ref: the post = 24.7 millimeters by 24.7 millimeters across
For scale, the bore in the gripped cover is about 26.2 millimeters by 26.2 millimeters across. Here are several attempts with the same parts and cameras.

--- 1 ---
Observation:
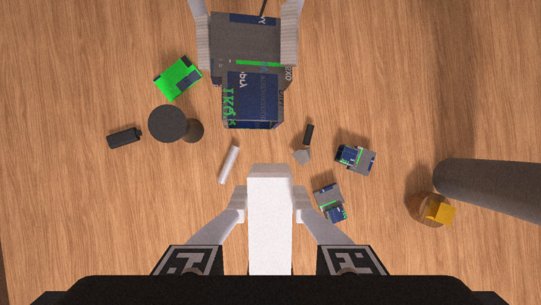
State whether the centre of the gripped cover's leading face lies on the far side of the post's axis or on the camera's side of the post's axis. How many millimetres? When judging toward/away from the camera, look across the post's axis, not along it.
0.7 mm to the far side
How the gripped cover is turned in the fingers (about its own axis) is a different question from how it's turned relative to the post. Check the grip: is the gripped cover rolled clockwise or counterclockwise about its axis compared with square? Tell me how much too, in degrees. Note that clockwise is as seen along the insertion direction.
25° counterclockwise
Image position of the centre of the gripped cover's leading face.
(251, 125)

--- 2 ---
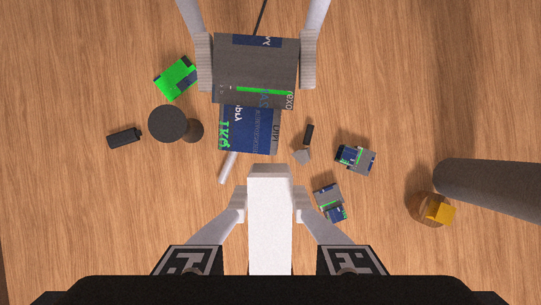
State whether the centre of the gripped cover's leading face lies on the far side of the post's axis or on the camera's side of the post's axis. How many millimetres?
3.9 mm to the far side
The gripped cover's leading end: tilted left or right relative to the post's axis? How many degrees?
5° left
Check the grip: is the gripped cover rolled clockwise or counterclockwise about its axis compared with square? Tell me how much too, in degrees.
4° clockwise
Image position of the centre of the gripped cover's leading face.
(250, 147)

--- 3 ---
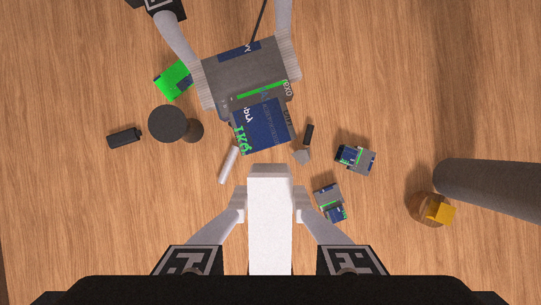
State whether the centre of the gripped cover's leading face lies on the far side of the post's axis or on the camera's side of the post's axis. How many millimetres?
4.9 mm to the far side
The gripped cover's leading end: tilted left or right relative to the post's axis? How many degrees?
18° right
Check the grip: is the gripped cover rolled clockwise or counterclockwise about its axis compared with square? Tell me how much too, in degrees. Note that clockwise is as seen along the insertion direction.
2° counterclockwise
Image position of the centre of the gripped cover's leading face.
(269, 147)

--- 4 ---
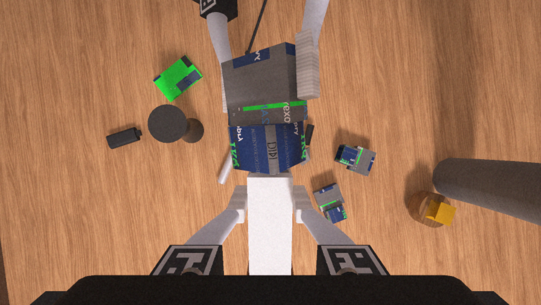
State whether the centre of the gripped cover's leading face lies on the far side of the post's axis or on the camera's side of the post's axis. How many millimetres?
2.1 mm to the camera's side
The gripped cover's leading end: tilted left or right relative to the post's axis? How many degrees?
6° right
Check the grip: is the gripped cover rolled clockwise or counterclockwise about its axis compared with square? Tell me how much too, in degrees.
1° clockwise
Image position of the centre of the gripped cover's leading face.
(270, 164)

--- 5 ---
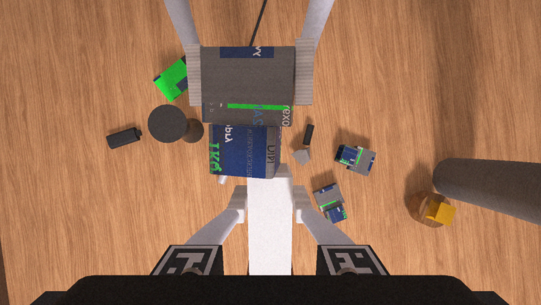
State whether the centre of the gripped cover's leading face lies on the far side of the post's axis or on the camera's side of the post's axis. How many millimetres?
10.0 mm to the camera's side
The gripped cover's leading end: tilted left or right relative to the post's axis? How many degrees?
2° left
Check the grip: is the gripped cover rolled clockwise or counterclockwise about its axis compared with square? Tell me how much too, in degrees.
0°
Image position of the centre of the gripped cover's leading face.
(248, 168)

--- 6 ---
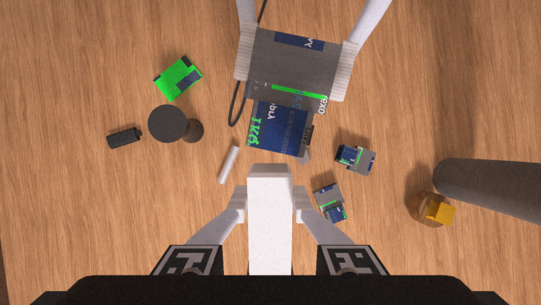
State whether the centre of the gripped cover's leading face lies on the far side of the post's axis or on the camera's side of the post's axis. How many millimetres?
2.7 mm to the far side
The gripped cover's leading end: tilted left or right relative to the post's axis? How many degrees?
12° left
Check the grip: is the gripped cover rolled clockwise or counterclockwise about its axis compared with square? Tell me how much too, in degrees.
0°
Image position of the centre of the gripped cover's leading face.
(275, 146)

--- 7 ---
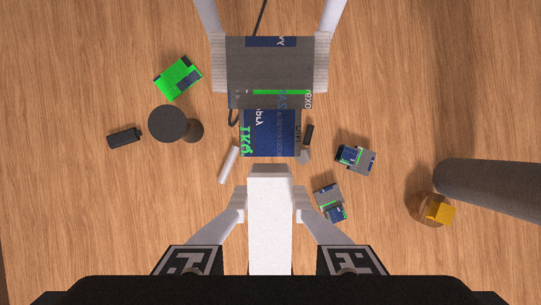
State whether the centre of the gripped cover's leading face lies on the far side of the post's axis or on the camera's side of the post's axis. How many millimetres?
0.0 mm
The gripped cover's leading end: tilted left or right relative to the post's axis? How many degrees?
0°
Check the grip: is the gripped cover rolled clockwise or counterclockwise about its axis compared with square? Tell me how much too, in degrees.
0°
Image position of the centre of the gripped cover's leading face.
(270, 150)

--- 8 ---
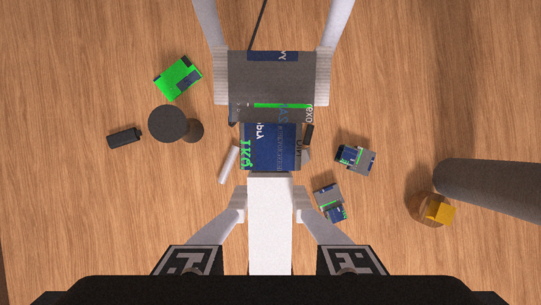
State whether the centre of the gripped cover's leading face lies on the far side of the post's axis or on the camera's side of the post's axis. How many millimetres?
2.0 mm to the camera's side
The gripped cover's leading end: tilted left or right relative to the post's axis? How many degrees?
1° left
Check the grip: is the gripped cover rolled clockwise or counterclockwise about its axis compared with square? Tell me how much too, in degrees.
0°
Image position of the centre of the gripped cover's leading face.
(270, 163)
